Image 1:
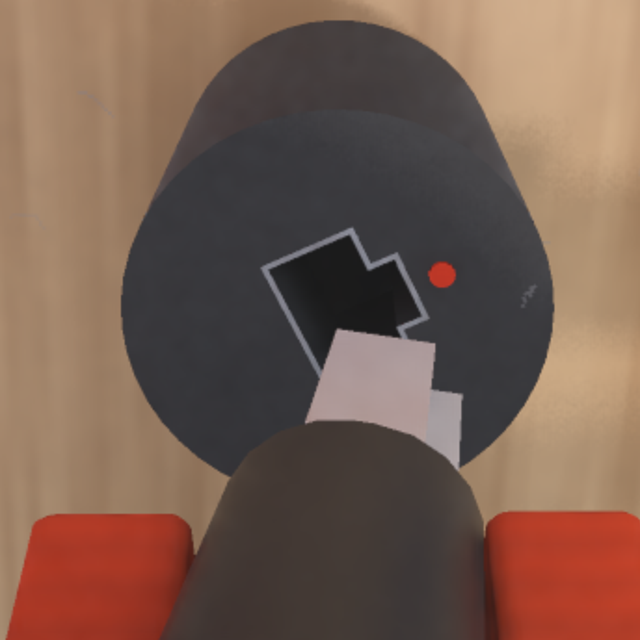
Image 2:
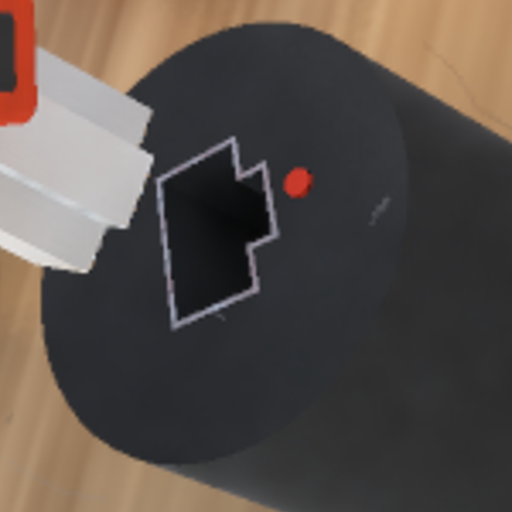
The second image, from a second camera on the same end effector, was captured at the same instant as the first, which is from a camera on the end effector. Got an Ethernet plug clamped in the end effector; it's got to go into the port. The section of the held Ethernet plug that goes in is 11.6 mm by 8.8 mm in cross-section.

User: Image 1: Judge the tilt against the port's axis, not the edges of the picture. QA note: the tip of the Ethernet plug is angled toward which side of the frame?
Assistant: Right

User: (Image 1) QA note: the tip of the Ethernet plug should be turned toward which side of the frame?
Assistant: Left

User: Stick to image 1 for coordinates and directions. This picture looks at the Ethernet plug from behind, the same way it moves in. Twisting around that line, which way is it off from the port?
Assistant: Clockwise.

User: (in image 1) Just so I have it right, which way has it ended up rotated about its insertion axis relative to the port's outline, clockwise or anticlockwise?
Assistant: Clockwise

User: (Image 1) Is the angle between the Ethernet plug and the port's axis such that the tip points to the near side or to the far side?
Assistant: Far side

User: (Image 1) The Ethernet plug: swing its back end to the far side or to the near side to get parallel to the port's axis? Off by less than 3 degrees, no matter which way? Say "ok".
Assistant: Far side

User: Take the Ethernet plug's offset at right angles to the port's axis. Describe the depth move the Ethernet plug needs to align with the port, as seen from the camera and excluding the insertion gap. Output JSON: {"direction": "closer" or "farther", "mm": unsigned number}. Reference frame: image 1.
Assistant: {"direction": "closer", "mm": 1.5}

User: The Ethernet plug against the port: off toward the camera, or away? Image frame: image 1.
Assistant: away
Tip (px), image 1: (376, 414)
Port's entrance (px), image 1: (341, 316)
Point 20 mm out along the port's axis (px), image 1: (342, 455)
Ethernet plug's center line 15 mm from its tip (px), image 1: (351, 532)
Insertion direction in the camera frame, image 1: [-0.02, -0.33, 0.95]
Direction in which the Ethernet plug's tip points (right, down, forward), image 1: [0.10, -0.25, 0.96]
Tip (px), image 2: (95, 190)
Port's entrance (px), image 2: (204, 231)
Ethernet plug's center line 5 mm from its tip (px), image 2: (35, 159)
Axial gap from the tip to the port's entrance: 12.6 mm
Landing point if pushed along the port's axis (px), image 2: (224, 251)
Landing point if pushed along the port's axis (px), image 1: (371, 332)

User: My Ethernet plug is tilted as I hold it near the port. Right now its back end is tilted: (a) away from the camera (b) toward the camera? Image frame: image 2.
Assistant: a

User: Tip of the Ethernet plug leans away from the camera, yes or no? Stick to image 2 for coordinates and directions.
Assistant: No
